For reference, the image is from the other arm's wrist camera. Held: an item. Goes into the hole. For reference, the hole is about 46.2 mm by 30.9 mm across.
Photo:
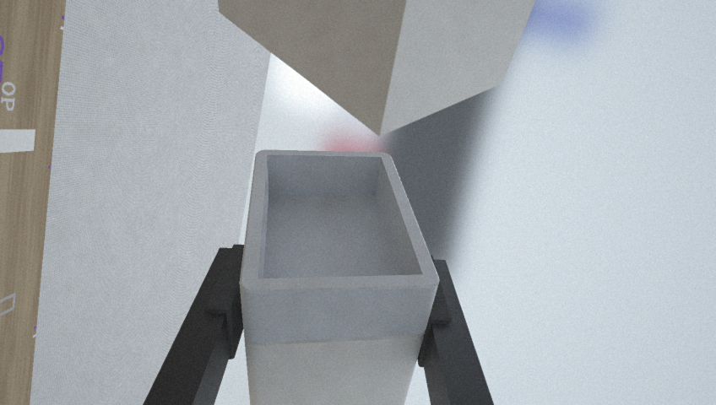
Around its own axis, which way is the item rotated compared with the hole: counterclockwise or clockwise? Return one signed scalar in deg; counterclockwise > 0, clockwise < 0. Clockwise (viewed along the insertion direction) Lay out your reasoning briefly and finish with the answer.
Across its leading end, its midline runs from (290, 67) to (409, 35)
Matched to the hole, that would run from (275, 43) to (430, 55)
So it's rolled about 35° counterclockwise
Answer: +35
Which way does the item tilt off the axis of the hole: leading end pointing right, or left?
left
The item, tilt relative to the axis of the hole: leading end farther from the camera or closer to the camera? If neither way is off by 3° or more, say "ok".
farther
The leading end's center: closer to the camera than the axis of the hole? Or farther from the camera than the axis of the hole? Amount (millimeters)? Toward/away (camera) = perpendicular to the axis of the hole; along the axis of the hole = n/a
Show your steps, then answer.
Leading end at (355, 49), hole at (332, 204)
Gap along the axis ≈ 34.6 mm
Pushed straight in, it lands at (341, 202)
Its miss has a component of 3.3 px farther from the camera
Scale that way ≈ 2.48 px/mm
Offset = 3.3 / 2.48 = 1.3 mm
Answer: farther, 1.3 mm
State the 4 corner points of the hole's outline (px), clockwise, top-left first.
(267, 154), (381, 157), (422, 274), (257, 278)
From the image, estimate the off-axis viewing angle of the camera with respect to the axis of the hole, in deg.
55°
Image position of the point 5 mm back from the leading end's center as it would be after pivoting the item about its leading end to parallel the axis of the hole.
(357, 21)
